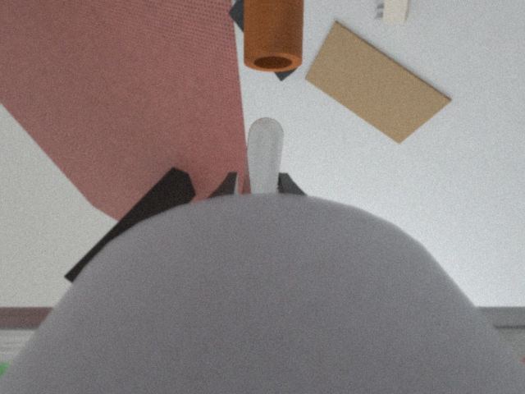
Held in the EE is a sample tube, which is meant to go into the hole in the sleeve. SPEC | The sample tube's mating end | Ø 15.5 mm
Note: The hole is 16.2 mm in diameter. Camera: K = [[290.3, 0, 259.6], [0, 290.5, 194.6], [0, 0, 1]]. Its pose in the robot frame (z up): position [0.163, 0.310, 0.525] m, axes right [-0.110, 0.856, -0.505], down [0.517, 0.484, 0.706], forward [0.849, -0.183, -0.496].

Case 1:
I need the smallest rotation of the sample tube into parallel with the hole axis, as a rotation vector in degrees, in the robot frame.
[-4, 1, 3]
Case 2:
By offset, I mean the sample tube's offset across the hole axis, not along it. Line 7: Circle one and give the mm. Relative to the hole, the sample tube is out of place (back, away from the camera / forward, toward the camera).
Back, away from the camera, 2.3 mm
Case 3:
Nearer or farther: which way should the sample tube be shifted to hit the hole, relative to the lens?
Nearer
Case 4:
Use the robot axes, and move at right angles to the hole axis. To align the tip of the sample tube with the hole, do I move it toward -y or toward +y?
+y
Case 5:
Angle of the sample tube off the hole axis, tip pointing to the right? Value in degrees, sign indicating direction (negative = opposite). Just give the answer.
6
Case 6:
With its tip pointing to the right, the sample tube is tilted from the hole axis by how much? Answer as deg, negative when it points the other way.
6
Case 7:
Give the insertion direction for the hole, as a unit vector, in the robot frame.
[-0.62, -0.45, -0.65]
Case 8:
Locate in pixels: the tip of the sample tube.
[268, 117]
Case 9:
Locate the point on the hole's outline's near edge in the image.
[273, 56]
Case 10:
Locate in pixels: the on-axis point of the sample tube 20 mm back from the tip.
[262, 164]
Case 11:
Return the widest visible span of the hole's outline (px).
39
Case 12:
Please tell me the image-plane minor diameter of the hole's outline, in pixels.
13
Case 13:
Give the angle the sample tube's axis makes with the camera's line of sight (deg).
82
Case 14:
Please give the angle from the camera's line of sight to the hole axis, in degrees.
73
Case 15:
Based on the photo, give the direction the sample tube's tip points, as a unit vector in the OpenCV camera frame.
[0.11, -0.99, -0.12]
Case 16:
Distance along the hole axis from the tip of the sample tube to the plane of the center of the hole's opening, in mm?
22.0 mm
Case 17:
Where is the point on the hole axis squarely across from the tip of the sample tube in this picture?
[271, 117]
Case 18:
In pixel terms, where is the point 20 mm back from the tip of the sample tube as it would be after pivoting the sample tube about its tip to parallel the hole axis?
[267, 164]
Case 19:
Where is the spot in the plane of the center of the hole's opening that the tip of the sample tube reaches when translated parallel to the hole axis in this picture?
[268, 64]
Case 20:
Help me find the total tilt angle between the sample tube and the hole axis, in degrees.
6
